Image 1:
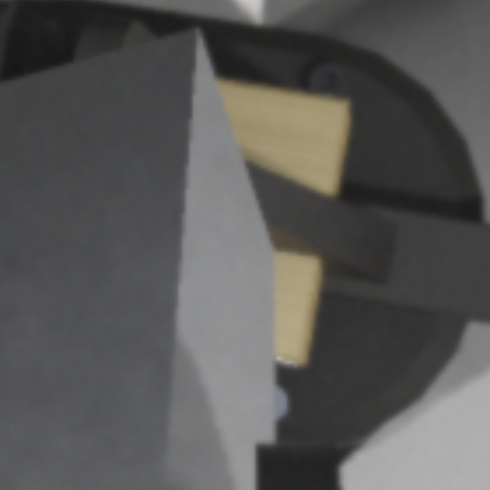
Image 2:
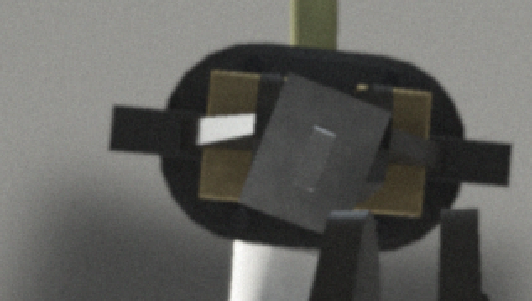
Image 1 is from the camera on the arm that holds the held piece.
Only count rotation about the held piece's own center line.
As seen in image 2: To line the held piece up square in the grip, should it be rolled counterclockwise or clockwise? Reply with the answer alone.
Counterclockwise
